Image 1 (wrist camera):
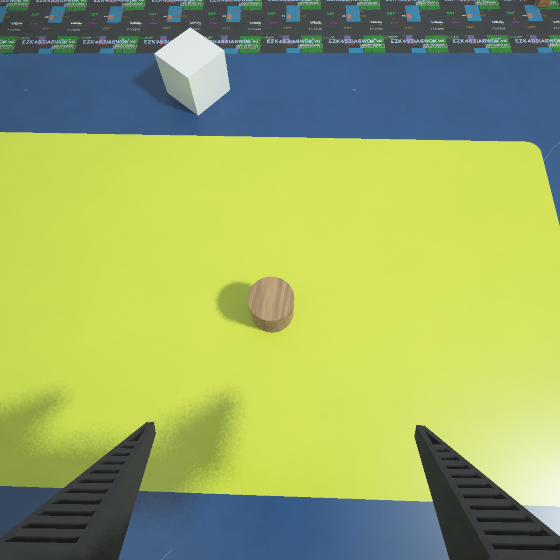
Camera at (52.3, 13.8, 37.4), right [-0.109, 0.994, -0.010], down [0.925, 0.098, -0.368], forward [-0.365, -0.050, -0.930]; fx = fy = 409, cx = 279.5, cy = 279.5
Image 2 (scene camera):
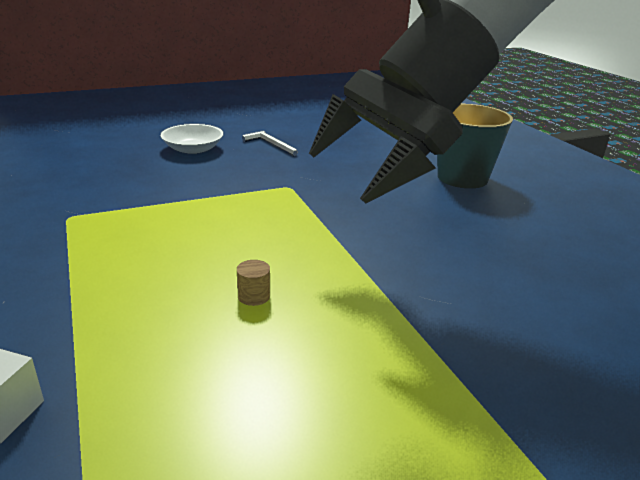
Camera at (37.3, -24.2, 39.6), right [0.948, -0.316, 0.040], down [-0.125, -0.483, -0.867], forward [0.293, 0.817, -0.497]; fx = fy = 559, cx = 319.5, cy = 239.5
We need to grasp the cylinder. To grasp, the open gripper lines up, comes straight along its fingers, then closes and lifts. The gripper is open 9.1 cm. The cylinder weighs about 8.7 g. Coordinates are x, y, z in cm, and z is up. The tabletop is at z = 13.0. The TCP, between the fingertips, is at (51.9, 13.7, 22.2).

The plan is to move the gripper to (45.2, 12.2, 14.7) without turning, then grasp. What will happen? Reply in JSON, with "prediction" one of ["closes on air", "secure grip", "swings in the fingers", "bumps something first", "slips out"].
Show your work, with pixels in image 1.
Open fingertips: (192, 307) and (349, 308)
Their height above the table: 1.7 cm
Way in: clear.
The fingers overlap it by 1.4 cm from their tips.
Width at the pads: 2.5 cm
Once gripped, the pads press on it about 5° from head-on.
Weight: about 8.7 g
Center of mass: (271, 305)
The pads can hold that.
Answer: {"prediction": "secure grip"}

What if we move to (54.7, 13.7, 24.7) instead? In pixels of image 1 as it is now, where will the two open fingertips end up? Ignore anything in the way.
(103, 534) and (445, 540)

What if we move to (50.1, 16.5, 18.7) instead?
(249, 394) and (455, 397)

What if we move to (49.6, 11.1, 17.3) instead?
(142, 373) and (329, 375)
